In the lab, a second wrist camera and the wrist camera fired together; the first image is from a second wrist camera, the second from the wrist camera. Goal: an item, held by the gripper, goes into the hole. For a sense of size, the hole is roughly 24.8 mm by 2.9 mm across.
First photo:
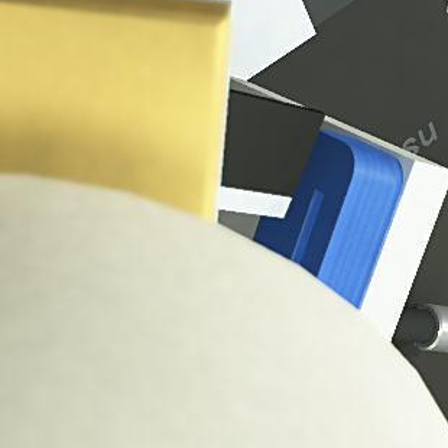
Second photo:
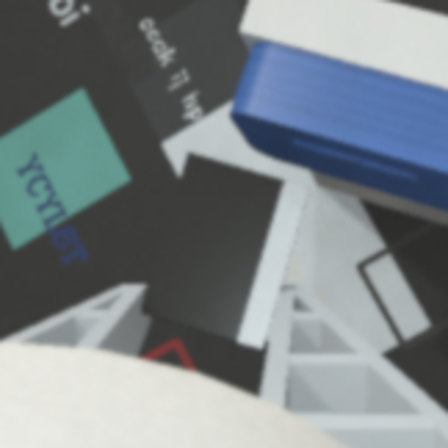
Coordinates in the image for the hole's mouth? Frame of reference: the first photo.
(300, 245)

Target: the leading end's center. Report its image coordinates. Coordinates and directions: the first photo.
(302, 165)

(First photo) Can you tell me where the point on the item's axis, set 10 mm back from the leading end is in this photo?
(262, 157)

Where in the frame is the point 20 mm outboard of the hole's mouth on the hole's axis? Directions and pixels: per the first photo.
(223, 232)

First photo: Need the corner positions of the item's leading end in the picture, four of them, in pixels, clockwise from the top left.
(321, 110), (326, 114), (284, 217), (279, 213)

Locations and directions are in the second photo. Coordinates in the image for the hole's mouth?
(353, 159)

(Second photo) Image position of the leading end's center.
(249, 170)

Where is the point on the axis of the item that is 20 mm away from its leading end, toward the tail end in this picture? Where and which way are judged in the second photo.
(219, 270)

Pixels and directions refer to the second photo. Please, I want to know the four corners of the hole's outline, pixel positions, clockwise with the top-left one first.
(291, 138), (415, 175), (415, 179), (294, 143)

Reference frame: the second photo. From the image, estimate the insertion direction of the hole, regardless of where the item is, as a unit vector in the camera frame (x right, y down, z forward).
[0.32, -0.95, 0.02]

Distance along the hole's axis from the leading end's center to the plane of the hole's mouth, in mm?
8.4 mm

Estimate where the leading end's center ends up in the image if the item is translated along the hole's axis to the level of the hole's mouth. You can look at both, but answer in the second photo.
(263, 128)

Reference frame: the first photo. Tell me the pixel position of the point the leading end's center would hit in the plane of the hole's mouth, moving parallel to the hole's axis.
(333, 172)

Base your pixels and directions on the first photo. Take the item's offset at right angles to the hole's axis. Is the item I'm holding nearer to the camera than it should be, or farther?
It's nearer than it should be.

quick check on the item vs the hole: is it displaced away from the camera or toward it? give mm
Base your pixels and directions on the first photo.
toward the camera, 6.5 mm

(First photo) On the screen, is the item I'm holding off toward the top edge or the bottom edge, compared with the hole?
top

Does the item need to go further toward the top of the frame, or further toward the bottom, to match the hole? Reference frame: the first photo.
Further toward the bottom

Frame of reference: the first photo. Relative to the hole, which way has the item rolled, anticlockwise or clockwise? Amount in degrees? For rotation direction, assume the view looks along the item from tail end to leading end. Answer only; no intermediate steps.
9° clockwise

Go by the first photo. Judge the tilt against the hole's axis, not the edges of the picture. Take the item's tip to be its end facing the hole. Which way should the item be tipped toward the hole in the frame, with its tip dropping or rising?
dropping

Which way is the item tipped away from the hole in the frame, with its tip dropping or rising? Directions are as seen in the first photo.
rising
